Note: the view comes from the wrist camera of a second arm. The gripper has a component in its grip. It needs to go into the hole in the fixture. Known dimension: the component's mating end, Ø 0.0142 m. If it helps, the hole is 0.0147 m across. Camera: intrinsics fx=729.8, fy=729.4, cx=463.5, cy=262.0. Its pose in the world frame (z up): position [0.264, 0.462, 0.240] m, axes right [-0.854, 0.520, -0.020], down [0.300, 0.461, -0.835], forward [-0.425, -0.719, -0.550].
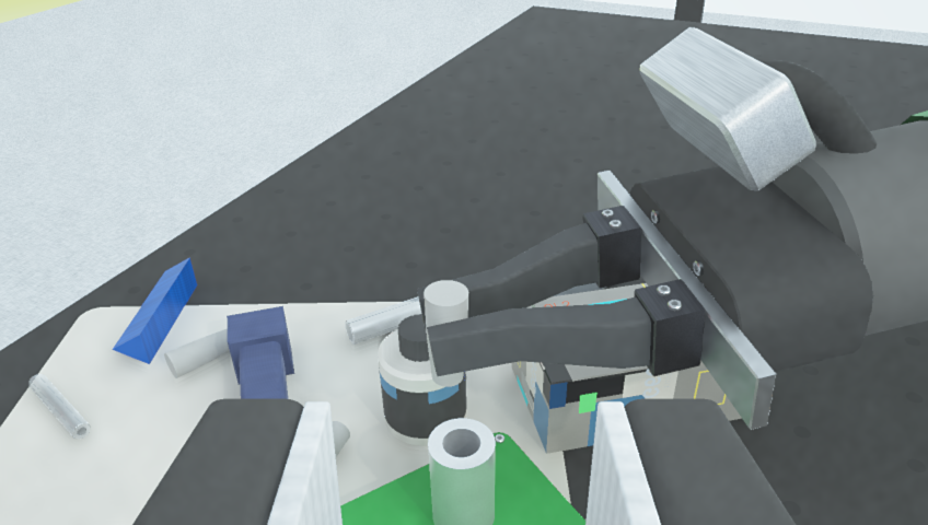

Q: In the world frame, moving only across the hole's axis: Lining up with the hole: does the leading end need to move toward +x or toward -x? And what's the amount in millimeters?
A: 1 mm -x
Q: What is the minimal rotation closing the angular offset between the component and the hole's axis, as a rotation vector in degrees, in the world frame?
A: [0, 1, 0]
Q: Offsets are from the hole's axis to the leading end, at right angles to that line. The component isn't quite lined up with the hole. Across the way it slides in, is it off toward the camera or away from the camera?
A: away
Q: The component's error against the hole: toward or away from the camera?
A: Away
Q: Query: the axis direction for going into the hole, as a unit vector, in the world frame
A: [0.00, 0.00, -1.00]
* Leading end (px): (447, 376)
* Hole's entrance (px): (461, 442)
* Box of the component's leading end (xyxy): [432, 365, 463, 386]
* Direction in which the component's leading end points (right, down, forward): [0.00, 0.84, 0.55]
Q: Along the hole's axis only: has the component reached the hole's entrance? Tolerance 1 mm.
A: No
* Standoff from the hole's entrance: 29 mm
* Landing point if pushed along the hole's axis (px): (449, 431)
